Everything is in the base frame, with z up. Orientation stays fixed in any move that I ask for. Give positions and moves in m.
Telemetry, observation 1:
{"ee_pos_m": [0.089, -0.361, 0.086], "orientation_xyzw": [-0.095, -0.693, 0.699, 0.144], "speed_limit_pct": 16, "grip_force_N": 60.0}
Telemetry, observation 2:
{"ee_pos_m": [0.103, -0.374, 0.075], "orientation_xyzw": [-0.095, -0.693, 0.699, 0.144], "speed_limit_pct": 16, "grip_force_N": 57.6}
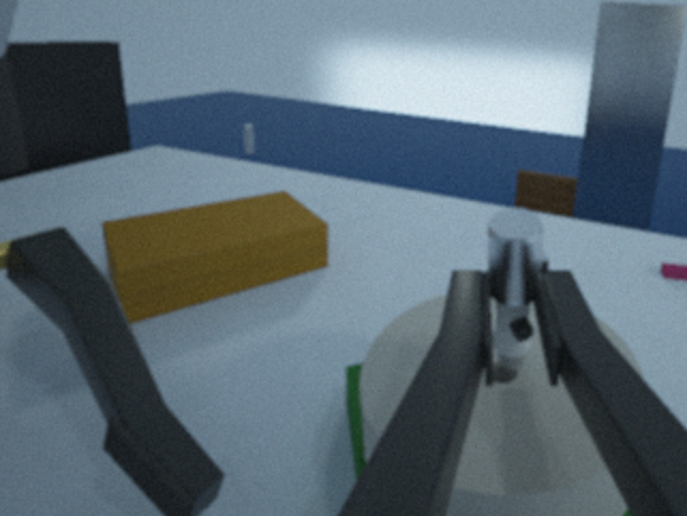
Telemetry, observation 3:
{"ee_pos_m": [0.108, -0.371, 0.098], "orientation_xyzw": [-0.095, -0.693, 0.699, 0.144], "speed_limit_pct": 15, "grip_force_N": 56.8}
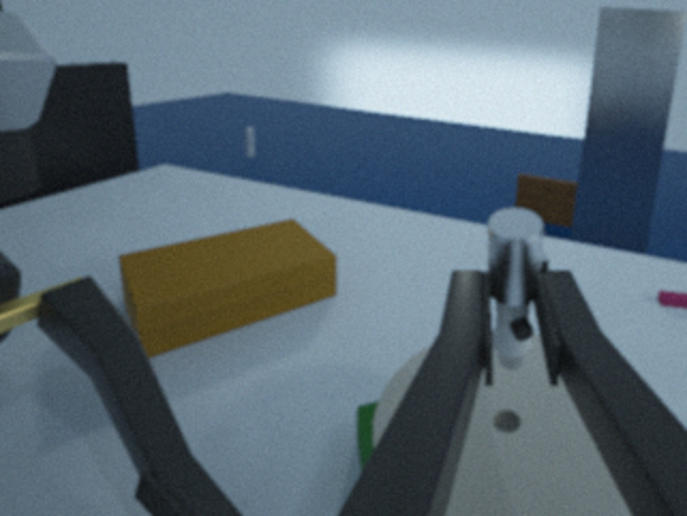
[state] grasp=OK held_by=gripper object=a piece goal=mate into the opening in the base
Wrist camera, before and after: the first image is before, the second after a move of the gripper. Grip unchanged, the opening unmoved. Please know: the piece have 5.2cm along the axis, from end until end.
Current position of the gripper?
[0.108, -0.371, 0.098]

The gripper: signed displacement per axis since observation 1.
[0.019, -0.010, 0.012]

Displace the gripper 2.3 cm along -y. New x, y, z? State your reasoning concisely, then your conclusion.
Now at [0.108, -0.371, 0.098]
Move by [0.000, -0.023, 0.000]
x: 0.108 + 0.000 = 0.108
y: -0.371 - 0.023 = -0.394
z: 0.098 + 0.000 = 0.098
So: [0.108, -0.394, 0.098]
